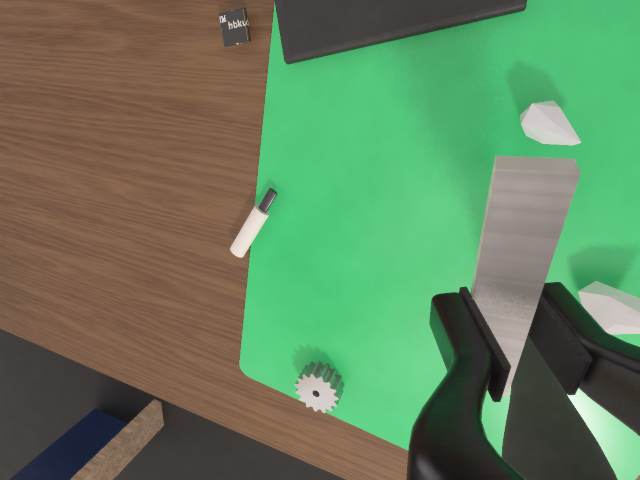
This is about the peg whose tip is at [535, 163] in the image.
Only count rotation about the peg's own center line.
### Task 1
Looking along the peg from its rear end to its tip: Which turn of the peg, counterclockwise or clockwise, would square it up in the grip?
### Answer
clockwise
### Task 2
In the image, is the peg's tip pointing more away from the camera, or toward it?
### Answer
toward
